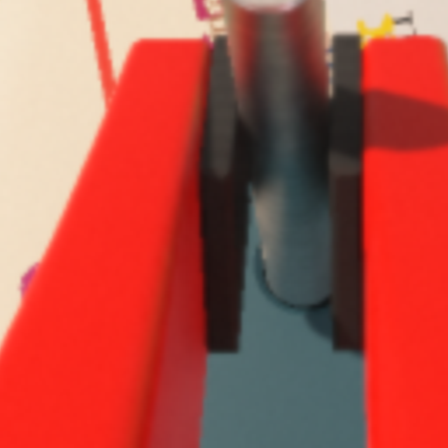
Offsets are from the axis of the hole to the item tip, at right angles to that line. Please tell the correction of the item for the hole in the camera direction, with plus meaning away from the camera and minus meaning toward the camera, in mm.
+2.2 mm
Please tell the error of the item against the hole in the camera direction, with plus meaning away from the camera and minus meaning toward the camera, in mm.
-2.2 mm
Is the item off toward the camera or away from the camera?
toward the camera
